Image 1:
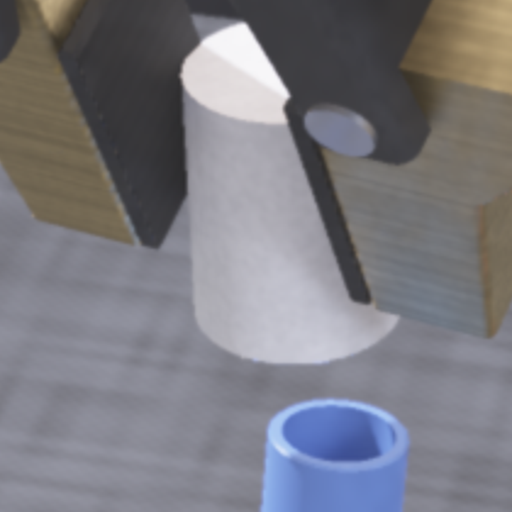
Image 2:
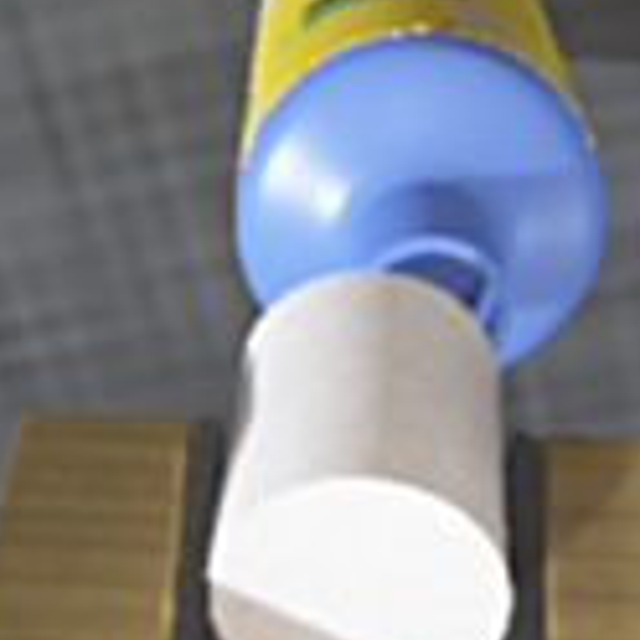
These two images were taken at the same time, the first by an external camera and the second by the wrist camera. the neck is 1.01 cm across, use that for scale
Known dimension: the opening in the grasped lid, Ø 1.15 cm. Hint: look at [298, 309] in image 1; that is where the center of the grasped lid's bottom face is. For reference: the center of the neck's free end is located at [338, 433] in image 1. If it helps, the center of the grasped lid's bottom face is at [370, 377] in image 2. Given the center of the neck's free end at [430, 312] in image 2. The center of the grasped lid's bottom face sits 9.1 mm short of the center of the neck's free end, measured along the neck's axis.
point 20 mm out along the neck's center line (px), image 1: [361, 182]
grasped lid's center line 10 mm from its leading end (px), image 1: [294, 189]
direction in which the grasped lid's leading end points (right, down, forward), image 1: [0.09, 0.81, 0.57]
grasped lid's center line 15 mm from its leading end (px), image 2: [360, 541]
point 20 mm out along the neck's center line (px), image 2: [448, 470]
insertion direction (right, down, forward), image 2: [0.02, -0.43, 0.90]
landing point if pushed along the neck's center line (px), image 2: [367, 313]
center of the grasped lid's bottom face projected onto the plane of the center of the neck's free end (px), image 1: [289, 419]
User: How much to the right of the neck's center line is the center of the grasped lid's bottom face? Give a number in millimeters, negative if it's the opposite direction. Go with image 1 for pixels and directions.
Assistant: -3.6
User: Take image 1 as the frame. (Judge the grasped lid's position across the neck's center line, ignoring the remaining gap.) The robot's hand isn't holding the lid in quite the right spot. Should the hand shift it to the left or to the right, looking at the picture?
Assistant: It should shift it to the right.
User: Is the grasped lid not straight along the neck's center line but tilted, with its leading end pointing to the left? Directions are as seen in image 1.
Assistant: no
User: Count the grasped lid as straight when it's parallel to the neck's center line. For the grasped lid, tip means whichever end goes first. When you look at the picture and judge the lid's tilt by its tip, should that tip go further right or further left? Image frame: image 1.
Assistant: The tip should go further left.
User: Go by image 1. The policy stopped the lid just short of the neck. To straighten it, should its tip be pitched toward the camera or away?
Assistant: Its tip should be pitched toward the camera.
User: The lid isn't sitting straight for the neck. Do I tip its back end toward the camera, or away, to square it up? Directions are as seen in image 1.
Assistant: Away
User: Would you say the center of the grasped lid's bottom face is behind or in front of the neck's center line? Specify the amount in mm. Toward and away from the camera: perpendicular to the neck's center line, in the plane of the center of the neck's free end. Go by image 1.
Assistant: behind, 1.4 mm
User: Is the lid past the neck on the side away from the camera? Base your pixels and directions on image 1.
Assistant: Yes
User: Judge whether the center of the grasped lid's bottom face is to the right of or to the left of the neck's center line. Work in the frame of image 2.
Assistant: left
